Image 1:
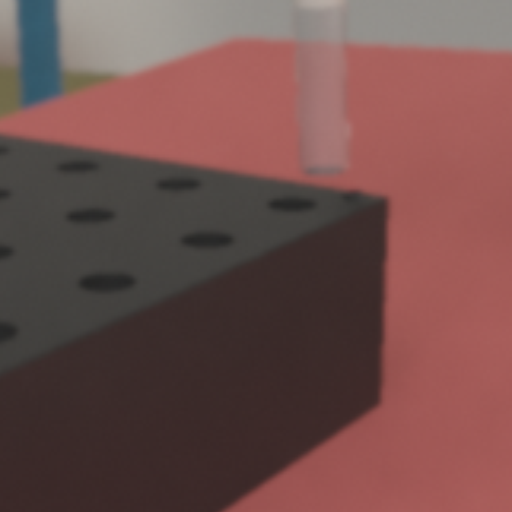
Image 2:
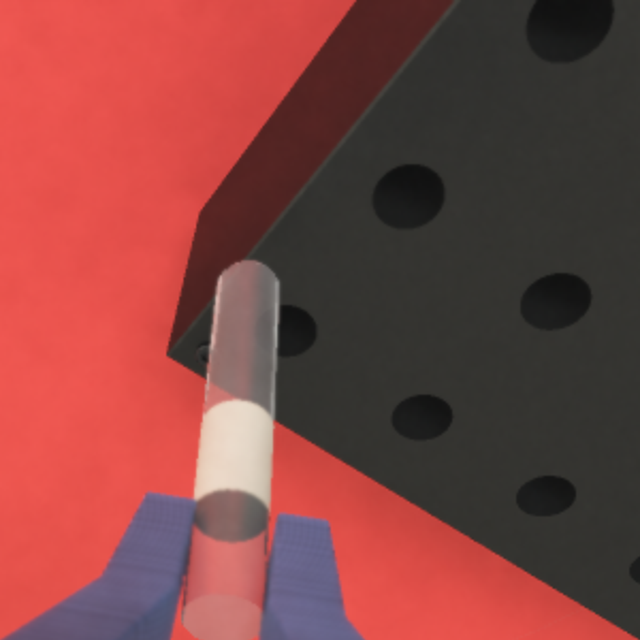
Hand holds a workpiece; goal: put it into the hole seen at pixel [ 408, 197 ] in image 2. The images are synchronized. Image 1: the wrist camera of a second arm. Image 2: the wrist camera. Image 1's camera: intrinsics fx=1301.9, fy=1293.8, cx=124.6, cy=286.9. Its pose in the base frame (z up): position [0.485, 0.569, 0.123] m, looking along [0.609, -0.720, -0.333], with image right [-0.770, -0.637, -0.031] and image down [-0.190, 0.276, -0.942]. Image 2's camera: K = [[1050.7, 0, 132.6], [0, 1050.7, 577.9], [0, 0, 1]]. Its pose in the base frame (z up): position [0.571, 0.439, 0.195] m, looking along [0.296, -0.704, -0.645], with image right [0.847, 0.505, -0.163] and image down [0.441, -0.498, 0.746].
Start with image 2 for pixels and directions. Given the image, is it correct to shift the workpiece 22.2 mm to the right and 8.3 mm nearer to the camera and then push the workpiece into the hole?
Not yet. Tilt the workpiece's back end 3° to the left, pivoting on its tip. Then make that move, and guide it straight in.

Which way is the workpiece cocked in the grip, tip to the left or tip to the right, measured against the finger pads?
left
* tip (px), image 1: (324, 170)
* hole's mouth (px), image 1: (207, 240)
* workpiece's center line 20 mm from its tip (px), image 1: (320, 66)
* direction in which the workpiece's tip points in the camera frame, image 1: [0.08, 0.95, 0.31]
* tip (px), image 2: (248, 285)
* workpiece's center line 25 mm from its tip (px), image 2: (239, 395)
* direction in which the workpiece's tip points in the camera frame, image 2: [0.11, -0.76, 0.64]
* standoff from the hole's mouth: 11.3 mm
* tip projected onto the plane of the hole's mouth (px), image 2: (255, 244)
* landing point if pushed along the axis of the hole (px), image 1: (323, 226)
